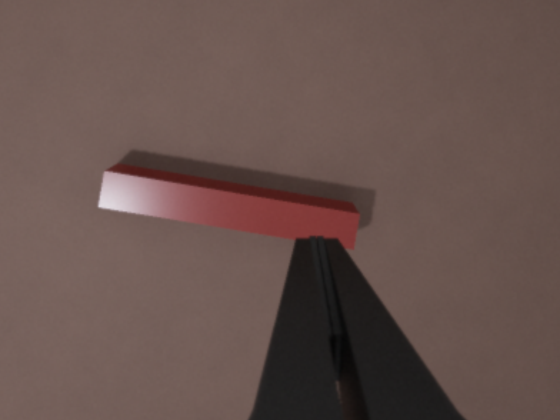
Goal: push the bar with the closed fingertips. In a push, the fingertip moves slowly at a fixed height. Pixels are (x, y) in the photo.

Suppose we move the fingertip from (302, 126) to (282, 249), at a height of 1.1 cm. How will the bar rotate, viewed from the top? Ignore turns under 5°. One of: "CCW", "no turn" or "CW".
CW

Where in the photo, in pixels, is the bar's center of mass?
(230, 204)

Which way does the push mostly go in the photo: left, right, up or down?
down
